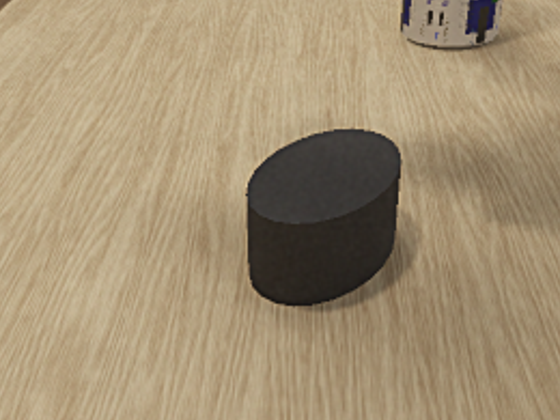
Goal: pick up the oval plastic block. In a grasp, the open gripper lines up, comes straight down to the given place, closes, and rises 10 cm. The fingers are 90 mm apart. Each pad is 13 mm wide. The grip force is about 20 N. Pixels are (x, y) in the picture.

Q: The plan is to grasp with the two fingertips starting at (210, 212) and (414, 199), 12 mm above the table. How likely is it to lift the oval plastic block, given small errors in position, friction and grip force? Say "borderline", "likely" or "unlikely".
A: borderline
